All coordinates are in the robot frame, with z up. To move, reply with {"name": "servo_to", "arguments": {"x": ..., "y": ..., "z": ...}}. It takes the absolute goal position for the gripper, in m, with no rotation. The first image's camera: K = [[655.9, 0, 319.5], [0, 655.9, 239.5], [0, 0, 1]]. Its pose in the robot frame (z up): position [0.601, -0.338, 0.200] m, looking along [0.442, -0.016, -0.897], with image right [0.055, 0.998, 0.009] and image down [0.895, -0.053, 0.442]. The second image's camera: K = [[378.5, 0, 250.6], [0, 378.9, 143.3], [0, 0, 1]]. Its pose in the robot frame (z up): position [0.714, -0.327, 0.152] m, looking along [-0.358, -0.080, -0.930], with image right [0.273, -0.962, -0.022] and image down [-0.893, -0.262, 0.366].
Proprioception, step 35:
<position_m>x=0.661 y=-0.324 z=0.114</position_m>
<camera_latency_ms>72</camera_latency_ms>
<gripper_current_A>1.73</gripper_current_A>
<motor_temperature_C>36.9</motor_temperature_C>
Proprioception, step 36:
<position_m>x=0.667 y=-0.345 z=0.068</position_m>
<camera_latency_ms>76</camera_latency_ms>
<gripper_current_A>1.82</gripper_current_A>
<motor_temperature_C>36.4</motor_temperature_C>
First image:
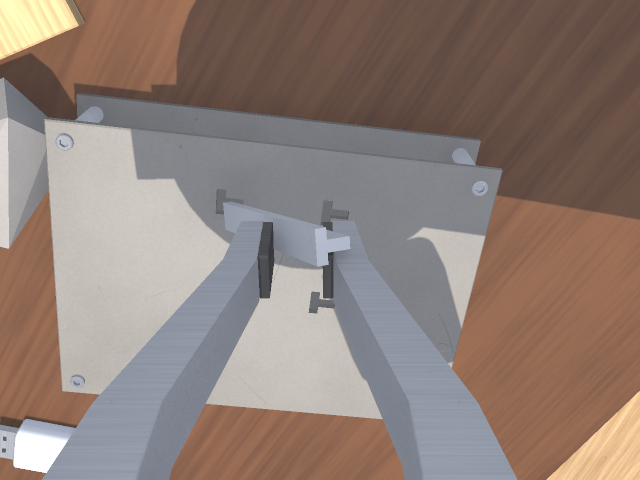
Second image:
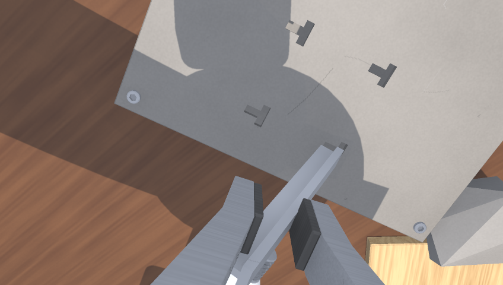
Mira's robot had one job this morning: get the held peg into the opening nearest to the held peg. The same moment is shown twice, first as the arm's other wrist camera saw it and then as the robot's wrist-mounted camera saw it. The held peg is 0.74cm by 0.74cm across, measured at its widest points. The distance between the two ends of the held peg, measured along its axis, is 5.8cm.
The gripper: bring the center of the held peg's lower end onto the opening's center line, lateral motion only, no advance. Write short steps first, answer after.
Now at x=0.667 y=-0.345 z=0.068
Move by x=-0.001 y=-0.003 z=0.000
x: 0.667 - 0.001 = 0.666
y: -0.345 - 0.003 = -0.348
z: 0.068 + 0.000 = 0.068
=> {"name": "servo_to", "arguments": {"x": 0.666, "y": -0.348, "z": 0.068}}

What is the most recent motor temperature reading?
36.4 C
